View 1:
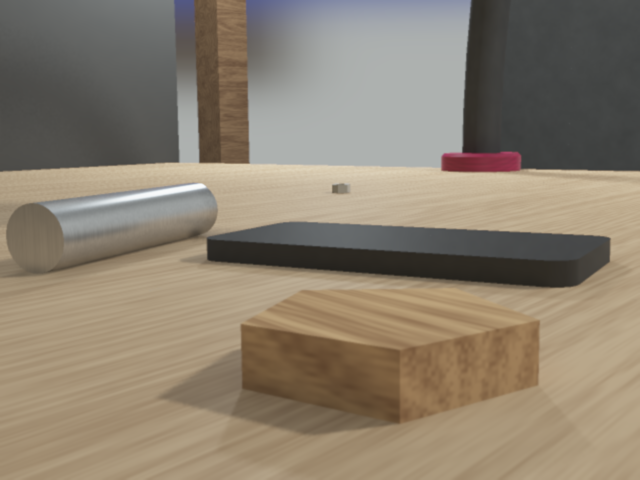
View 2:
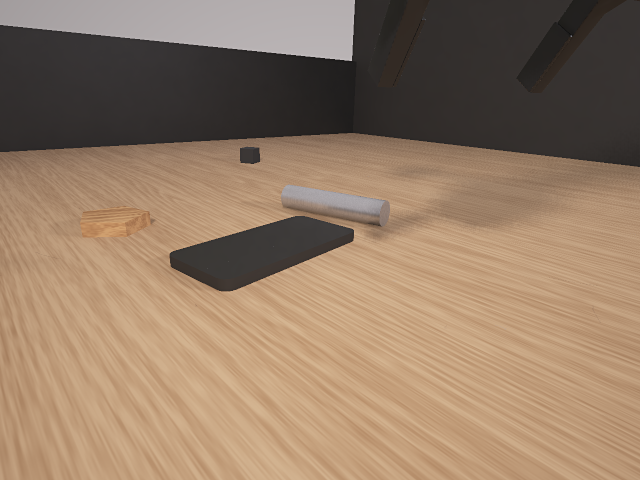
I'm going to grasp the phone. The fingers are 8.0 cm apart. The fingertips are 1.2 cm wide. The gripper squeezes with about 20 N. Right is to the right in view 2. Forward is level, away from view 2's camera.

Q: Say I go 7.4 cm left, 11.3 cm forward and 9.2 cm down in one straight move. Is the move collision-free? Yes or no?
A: Yes
